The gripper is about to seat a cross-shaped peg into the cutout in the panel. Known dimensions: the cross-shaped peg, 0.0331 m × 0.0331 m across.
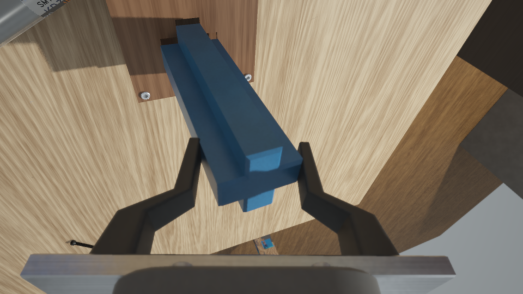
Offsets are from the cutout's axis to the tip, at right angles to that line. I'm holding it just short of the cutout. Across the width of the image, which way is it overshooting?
To the left.
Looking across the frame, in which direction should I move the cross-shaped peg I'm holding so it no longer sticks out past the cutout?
To the right.
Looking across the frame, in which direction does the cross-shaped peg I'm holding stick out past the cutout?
To the left.
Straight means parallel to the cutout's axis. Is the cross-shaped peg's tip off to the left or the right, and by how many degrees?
The left, 2°
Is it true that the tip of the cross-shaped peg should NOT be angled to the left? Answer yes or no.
yes
